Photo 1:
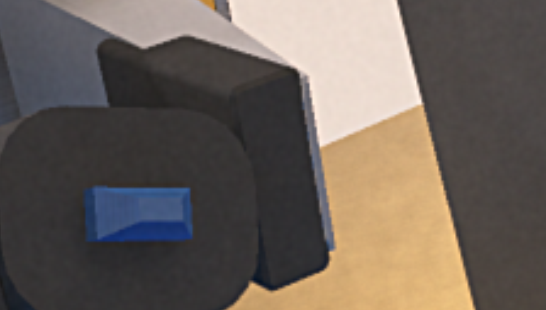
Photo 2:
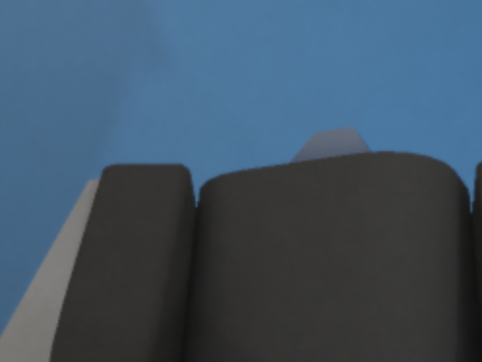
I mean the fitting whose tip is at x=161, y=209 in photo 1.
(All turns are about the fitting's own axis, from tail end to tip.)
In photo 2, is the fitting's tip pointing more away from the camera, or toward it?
Away

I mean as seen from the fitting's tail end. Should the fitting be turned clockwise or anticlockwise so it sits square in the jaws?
Clockwise

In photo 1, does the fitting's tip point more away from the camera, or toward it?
Toward
